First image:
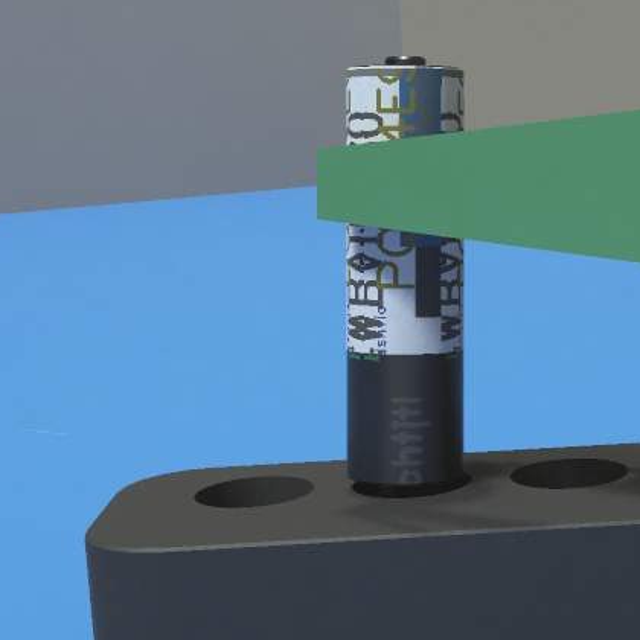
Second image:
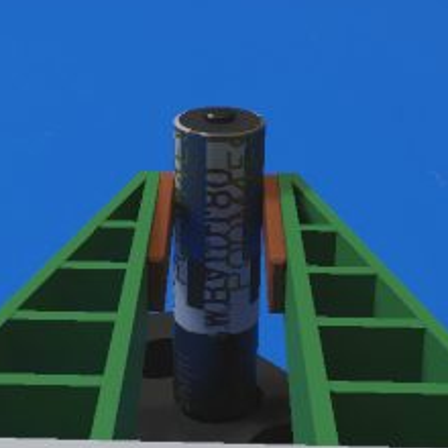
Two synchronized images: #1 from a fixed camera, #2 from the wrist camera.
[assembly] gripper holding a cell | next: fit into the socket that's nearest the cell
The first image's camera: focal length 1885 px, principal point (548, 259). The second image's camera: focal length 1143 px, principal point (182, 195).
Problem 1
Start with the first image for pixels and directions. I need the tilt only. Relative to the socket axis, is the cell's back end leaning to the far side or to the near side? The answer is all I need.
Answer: Far side

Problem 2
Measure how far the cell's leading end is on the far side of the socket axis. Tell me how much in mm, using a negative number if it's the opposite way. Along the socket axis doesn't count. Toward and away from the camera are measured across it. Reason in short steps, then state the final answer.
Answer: The first image: tip at (405, 477), socket at (412, 482)
The second image: tip at (214, 395), socket at (222, 399)
Let g be the gap along the axis, d the offset away from the first image's camera, and s the offset to the right in the first image
s ≈ -0.8 mm
In the first image it looks 0.6 mm out along the axis: 0.97 g + 0.25 d = 0.6
In the second image it looks -1.2 mm across the axis (right is positive): 0.81 d + 0.58 s = -1.2
Solving: g = 0.9 mm, d = -0.9 mm
So: -0.9

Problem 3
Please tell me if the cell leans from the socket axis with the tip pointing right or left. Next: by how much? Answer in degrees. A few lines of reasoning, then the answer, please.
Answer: Tip at (405, 477)
50 mm back along its center line: (405, 67)
If it were straight, that would be at (377, 68)
The difference has a component of 27.6 px right
At about 8.35 px/mm, that's 27.6 / 8.35 = 3.3 mm
Its back end leans asin(3.3 / 50) = 4° that way, so its tip points left
So: Left, 4 degrees
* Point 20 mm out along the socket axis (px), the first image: (401, 322)
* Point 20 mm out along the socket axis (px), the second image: (210, 296)
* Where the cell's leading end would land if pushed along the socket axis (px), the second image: (215, 400)
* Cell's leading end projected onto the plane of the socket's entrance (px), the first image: (405, 484)
